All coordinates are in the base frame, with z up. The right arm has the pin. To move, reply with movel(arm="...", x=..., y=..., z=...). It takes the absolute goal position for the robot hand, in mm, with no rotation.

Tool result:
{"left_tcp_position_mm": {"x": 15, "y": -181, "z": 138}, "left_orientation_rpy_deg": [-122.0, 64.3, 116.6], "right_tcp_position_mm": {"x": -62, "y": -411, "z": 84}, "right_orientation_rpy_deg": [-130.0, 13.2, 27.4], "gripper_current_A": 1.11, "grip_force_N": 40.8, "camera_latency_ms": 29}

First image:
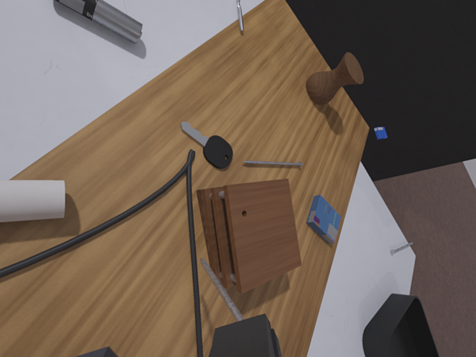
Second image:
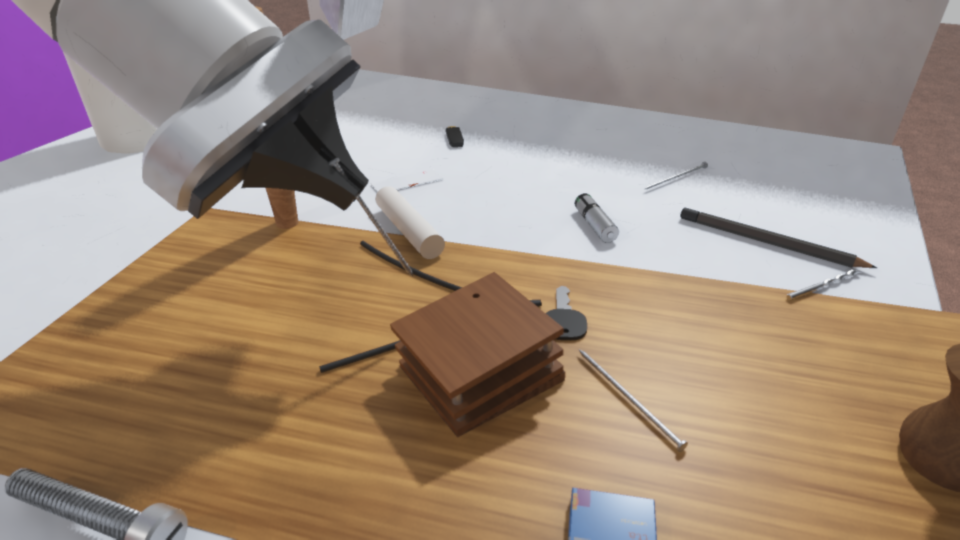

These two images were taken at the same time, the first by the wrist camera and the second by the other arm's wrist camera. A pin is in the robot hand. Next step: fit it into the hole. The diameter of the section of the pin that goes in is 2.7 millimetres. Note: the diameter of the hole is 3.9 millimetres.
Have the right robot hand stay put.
movel(arm="right", x=-62, y=-411, z=84)

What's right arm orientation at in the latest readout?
[-130.0, 13.2, 27.4]
